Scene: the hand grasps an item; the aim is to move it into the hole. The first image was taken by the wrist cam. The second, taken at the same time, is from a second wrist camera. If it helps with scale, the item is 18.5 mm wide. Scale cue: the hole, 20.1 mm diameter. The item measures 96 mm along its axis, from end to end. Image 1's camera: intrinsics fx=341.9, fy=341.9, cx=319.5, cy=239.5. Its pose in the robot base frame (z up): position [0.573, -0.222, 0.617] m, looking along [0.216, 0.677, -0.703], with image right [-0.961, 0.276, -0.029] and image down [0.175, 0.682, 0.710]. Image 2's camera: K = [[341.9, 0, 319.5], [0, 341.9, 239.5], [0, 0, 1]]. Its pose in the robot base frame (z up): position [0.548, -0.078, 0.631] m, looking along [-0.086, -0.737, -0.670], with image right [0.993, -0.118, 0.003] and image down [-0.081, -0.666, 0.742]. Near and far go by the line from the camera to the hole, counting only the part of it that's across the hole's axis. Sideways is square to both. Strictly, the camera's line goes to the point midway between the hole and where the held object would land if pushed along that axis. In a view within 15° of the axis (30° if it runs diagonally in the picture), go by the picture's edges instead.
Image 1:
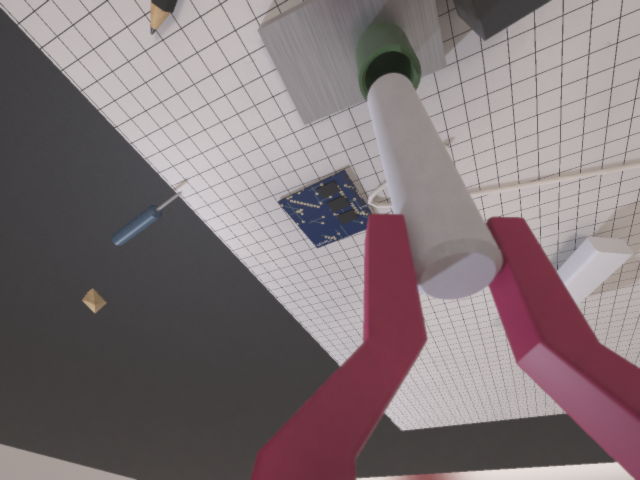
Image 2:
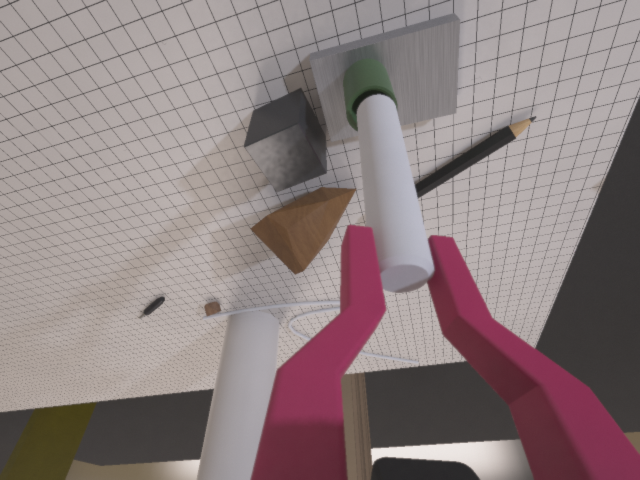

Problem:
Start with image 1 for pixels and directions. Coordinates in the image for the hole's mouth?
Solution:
(389,78)
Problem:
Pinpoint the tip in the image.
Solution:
(389,95)
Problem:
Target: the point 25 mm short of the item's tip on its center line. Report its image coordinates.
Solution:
(400,123)
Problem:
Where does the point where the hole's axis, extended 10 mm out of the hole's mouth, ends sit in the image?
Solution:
(392,88)
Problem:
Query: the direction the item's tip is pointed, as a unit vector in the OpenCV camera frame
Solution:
[0.00, -0.69, 0.72]
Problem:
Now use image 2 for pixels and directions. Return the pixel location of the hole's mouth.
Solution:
(371,111)
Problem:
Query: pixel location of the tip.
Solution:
(376,111)
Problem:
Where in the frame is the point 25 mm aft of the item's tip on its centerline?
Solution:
(380,141)
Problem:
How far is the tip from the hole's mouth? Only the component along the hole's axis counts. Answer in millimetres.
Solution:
7.7 mm
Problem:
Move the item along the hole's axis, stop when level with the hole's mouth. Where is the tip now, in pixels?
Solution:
(374,104)
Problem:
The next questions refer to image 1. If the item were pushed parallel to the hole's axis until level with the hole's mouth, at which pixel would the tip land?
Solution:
(387,88)
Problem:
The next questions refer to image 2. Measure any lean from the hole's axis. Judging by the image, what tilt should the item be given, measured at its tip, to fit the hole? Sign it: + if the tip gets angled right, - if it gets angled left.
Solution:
-2°
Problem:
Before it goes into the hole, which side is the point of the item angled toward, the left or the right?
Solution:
It's angled toward the right.
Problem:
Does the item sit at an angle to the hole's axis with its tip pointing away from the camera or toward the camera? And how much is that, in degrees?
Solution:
1 degree toward
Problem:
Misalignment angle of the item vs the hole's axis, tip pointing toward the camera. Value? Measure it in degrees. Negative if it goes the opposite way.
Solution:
1
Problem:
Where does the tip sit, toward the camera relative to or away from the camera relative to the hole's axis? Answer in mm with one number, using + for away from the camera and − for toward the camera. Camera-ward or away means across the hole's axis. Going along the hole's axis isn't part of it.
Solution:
-3.3
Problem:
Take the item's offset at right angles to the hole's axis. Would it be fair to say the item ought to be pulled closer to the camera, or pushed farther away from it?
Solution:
pushed
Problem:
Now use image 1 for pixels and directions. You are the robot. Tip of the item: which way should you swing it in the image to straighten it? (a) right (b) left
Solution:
a
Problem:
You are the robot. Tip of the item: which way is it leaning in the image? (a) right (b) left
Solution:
b
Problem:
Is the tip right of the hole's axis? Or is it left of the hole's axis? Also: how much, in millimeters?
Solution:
1.8 mm left
